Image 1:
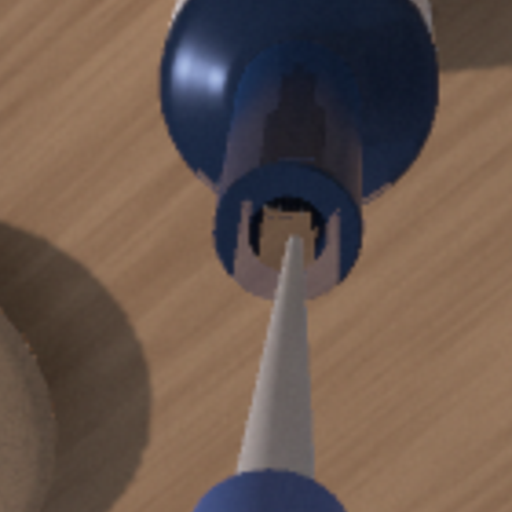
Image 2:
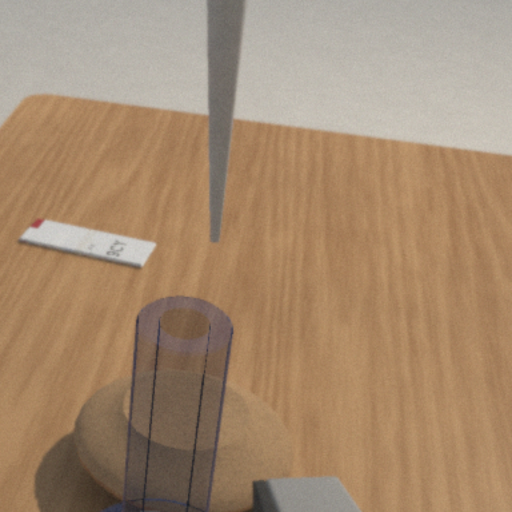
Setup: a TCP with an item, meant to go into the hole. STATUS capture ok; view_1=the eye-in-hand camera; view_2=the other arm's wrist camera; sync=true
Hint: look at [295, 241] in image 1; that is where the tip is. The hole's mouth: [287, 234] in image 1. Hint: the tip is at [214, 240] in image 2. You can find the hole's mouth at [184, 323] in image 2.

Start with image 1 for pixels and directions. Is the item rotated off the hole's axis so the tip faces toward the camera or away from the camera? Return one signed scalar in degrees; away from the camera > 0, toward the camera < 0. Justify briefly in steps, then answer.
Tip at [295, 241]
30 mm back along its center line: [280, 419]
If it were straight, that would be at [286, 381]
The difference has a component of 39.5 px away from the camera
At about 13.11 px/mm, that's 39.5 / 13.11 = 3.0 mm
Its tail end leans asin(3.0 / 30) = 6° that way, so its tip points toward the camera
Answer: -6

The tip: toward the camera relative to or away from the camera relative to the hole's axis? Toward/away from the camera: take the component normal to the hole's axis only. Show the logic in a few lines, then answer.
Image 1: tip at [295, 241], hole at [287, 234]
Image 2: tip at [214, 240], hole at [184, 323]
Let g be the gap along the axis, d the offset away from image 1's camera, and s the offset to the right in image 1
s ≈ 0.7 mm
In image 1 it looks 0.6 mm out along the axis: 0.32 g + 0.95 d - 0.01 s = 0.6
In image 2 it looks 10.9 mm out along the axis: 0.8 g + 0.47 d - 0.37 s = 10.9
Solving: g = 16.9 mm, d = -5.1 mm
Answer: Toward
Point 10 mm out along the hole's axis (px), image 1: [285, 271]
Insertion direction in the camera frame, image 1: [-0.01, -0.30, 0.95]
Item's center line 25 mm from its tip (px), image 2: [224, 51]
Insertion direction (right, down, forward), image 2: [-0.04, 0.85, 0.52]
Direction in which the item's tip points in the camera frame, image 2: [0.00, 0.90, 0.44]
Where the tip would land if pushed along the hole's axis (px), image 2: [202, 345]
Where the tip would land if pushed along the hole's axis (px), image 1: [299, 180]

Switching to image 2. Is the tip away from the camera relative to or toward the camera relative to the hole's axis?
Toward

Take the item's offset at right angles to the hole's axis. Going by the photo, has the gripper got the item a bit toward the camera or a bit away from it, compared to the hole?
A bit toward the camera, 4.4 mm.

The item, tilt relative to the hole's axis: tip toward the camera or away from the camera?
Toward
